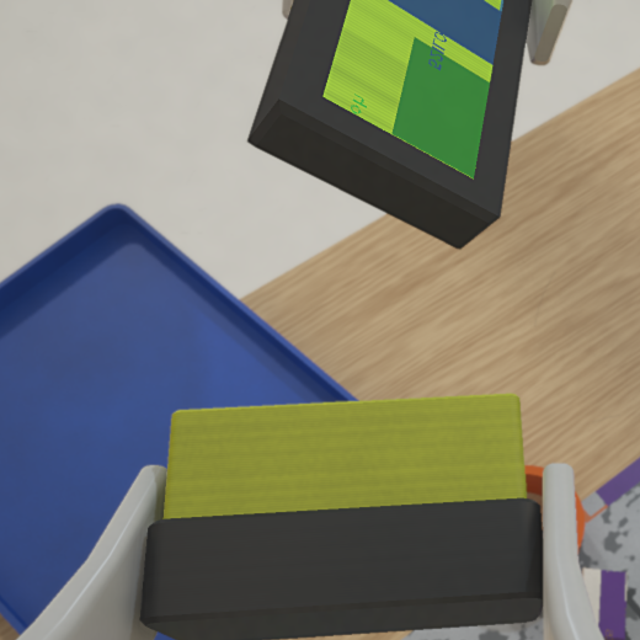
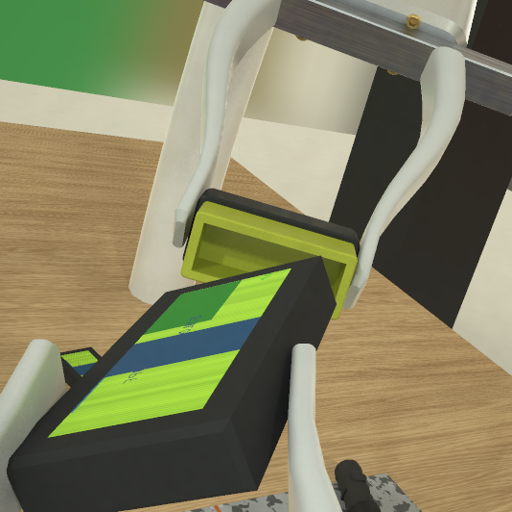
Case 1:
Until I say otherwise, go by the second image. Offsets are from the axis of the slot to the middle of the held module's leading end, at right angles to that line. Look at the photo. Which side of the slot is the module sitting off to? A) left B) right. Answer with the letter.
A
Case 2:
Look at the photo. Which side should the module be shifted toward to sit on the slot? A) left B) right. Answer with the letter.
B
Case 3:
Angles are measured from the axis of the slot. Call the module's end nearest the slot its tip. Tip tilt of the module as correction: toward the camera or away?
As correction, the tip should be tilted 7° away from the camera.
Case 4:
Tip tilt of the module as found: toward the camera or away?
As found, the tip is tilted 7° toward the camera.
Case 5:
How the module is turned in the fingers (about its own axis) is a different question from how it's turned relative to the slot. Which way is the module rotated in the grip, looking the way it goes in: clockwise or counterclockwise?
counterclockwise
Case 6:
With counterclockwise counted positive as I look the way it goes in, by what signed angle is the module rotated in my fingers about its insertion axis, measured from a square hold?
18°
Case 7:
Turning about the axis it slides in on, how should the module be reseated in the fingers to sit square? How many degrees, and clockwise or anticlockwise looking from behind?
18 degrees clockwise
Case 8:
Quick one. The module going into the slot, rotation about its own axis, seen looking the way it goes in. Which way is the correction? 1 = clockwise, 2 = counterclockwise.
1
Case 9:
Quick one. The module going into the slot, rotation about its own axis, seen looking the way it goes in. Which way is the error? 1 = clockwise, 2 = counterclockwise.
2
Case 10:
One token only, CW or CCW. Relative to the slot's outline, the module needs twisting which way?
CW
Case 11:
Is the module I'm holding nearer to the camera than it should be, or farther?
It's nearer than it should be.
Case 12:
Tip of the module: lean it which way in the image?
Left
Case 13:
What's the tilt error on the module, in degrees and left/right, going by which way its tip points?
11° right
